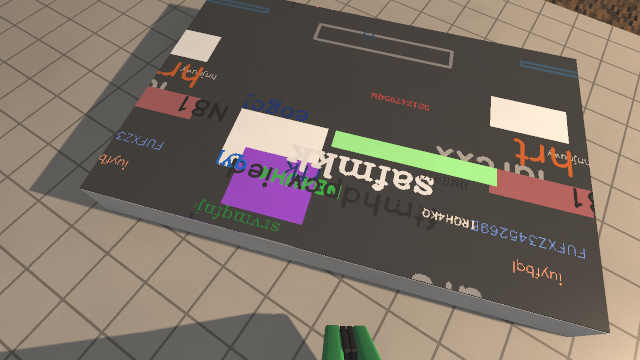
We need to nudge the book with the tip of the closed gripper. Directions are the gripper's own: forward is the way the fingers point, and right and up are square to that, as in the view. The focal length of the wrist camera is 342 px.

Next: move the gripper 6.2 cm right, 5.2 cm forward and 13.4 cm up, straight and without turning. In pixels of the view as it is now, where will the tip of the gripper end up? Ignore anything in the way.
[483, 6]

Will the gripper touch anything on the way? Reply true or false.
true
